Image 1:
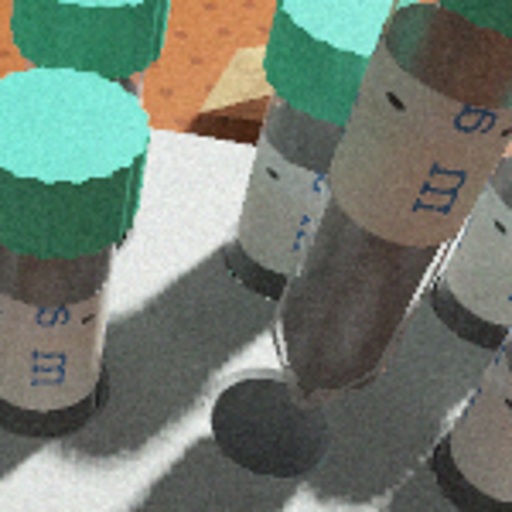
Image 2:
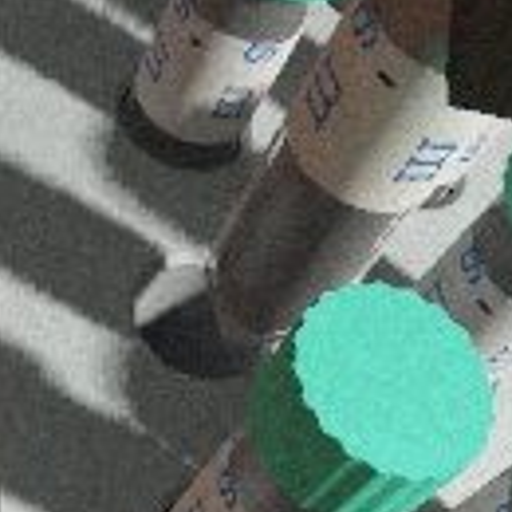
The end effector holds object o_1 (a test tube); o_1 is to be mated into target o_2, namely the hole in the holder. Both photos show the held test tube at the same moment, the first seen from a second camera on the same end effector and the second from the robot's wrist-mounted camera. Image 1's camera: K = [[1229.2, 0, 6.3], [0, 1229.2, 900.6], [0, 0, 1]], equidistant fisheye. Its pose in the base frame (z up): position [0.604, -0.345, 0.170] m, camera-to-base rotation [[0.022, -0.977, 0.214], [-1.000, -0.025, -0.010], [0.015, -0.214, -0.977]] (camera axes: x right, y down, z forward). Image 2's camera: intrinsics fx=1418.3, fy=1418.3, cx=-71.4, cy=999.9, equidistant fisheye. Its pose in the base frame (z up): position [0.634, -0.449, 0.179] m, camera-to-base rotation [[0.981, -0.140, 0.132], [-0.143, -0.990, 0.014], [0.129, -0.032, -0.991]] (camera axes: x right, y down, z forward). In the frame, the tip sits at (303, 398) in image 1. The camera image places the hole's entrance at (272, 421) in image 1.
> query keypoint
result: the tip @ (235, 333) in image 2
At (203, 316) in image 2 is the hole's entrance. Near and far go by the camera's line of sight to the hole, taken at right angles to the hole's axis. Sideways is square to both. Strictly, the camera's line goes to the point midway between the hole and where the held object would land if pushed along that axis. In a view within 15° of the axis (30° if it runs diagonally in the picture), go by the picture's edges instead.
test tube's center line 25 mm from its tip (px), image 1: (360, 274)
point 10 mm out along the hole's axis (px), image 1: (289, 374)
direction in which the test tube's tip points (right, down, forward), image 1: [-0.04, 0.17, 0.98]
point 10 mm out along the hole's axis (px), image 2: (232, 273)
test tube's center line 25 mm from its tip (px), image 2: (312, 220)
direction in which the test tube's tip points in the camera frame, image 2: [-0.09, 0.00, 1.00]
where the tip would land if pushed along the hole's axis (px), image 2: (227, 344)
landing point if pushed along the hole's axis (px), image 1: (298, 410)
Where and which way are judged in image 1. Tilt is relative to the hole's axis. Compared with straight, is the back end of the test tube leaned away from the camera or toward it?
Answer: Toward the camera
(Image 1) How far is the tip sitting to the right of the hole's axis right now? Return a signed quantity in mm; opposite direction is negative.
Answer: 2.6
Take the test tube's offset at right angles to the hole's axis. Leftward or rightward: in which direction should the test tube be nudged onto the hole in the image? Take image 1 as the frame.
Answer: Leftward
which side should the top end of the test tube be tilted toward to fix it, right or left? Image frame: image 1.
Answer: left
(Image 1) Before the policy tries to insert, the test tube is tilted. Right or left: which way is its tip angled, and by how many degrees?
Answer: Left, 2.0 degrees
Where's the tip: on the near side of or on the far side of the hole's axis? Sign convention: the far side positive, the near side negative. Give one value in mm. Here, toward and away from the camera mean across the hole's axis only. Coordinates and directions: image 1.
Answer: 3.2
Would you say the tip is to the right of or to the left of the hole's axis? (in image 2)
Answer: right
